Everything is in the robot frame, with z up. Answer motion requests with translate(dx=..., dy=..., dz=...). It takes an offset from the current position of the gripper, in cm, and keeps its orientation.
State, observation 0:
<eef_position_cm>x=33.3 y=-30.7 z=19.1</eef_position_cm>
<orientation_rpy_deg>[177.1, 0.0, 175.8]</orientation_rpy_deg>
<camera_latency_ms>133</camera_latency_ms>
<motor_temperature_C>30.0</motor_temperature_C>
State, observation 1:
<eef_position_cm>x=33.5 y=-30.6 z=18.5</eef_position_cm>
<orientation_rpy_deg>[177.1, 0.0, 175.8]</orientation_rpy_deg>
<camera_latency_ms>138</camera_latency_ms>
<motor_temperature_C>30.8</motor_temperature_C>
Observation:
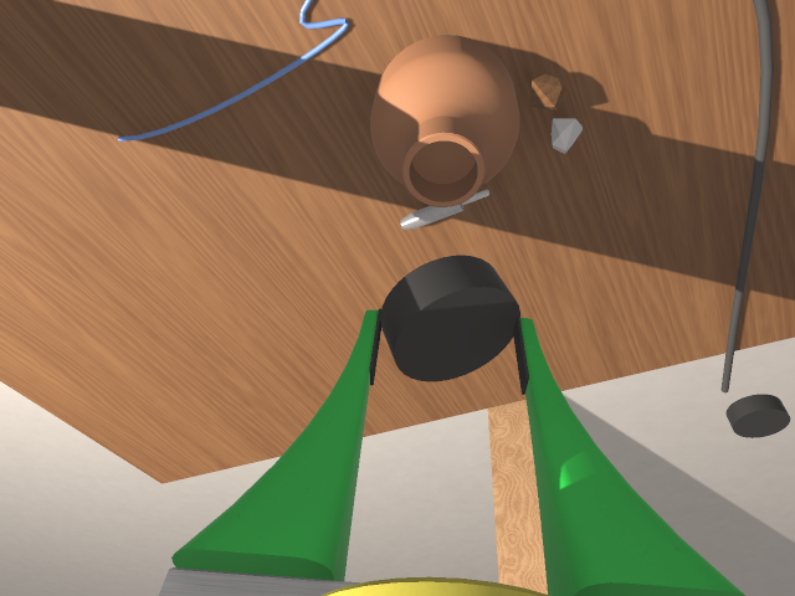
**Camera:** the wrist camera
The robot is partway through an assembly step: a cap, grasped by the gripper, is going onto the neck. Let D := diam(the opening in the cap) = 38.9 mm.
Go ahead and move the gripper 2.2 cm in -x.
translate(dx=-2.2, dy=0.0, dz=0.0)
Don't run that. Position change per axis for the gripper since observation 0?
x=0.2 y=0.1 z=-0.6
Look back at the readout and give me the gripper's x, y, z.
x=33.5 y=-30.6 z=18.5
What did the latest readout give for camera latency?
138 ms
